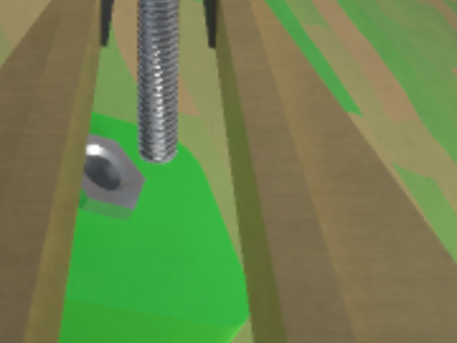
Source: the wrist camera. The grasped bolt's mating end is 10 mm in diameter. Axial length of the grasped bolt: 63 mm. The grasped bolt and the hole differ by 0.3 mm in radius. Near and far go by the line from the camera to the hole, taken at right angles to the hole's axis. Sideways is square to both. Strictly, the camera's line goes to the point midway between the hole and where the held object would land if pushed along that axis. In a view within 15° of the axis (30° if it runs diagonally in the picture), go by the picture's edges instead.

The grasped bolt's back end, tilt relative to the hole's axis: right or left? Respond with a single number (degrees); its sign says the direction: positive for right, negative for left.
-27

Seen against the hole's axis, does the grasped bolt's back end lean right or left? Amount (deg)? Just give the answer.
Left, 27°

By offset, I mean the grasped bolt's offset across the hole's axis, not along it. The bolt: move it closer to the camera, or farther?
Closer

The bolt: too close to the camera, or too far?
Too far

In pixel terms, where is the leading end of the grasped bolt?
[157, 151]

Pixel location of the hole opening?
[103, 167]

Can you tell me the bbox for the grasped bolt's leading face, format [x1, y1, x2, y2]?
[137, 139, 176, 164]

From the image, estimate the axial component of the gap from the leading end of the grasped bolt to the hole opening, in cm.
0.50 cm

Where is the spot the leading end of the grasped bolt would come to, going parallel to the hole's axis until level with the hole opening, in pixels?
[147, 166]

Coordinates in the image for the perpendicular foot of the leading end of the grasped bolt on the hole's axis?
[113, 151]
